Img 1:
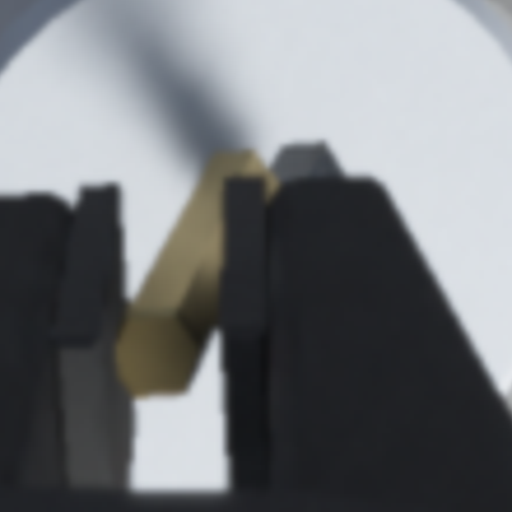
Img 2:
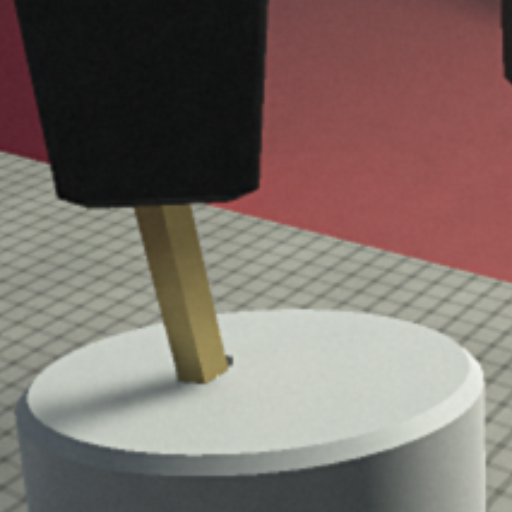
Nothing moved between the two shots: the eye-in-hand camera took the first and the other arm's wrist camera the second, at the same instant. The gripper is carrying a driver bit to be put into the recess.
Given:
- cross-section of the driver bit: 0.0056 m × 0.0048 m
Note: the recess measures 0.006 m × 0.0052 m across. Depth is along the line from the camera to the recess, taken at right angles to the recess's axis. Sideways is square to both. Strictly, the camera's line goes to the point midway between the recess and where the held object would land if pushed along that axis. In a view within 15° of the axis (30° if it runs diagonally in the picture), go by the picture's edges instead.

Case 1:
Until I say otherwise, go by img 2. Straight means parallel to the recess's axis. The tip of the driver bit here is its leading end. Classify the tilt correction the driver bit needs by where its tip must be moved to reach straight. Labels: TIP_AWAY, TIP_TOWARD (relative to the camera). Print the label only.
TIP_TOWARD
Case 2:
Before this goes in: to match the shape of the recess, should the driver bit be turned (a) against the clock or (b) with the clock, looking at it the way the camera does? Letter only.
b
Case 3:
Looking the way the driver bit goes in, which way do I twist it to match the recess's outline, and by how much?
Clockwise, 5°
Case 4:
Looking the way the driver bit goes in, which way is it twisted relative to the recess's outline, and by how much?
Counterclockwise, 5°
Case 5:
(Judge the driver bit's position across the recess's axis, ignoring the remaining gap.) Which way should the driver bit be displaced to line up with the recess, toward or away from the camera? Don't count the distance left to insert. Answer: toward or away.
away
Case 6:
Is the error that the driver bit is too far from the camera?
No
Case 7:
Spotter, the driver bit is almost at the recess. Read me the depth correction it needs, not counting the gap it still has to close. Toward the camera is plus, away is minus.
-4.5 mm
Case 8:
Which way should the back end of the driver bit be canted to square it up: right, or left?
It should be canted right.
